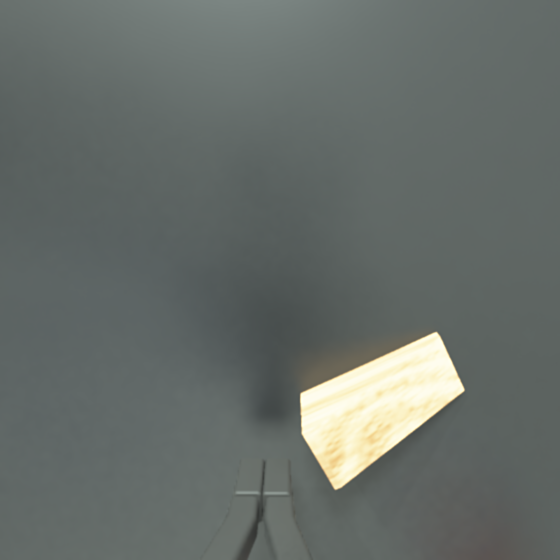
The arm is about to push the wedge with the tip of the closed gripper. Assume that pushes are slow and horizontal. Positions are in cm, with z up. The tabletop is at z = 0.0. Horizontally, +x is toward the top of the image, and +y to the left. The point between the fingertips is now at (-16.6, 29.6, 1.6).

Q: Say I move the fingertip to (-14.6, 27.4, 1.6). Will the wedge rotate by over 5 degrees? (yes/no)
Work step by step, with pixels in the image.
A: The push goes from (265, 472) to (328, 426).
In the image, it goes mostly right.
The center of mass is at (366, 410). Projected to the push's height, it's at (370, 422).
The push's line passes above the center of mass.
Pushing right, above the center of mass, turns it clockwise.
Answer: yes

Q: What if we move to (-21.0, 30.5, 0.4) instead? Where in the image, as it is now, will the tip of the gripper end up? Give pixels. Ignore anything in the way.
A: (246, 539)

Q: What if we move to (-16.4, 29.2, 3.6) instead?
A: (275, 514)

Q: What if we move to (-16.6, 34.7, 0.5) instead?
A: (136, 448)
